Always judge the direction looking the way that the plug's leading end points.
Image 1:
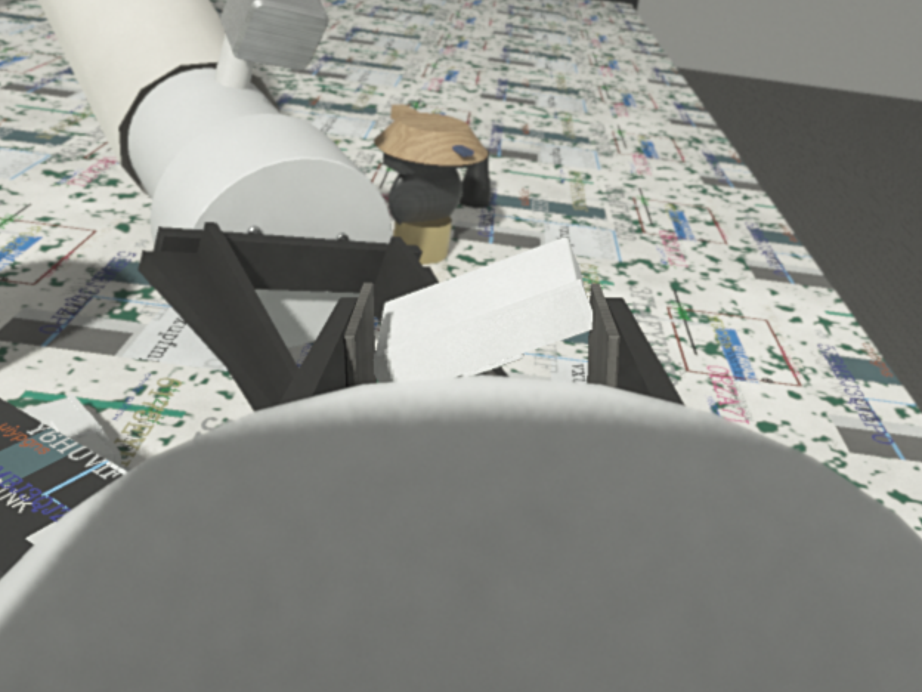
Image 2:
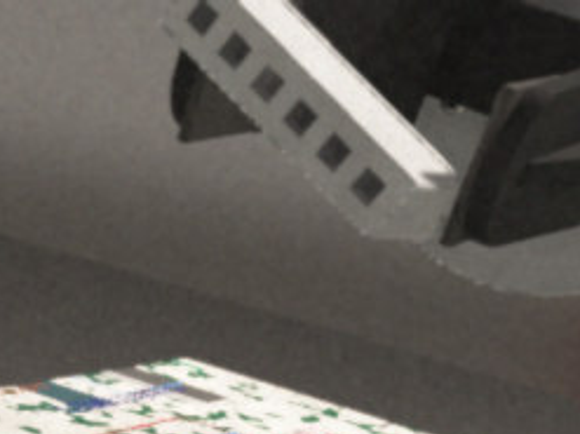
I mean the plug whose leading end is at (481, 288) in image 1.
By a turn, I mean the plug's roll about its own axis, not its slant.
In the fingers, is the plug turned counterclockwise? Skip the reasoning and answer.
yes

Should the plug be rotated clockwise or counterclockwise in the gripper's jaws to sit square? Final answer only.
clockwise
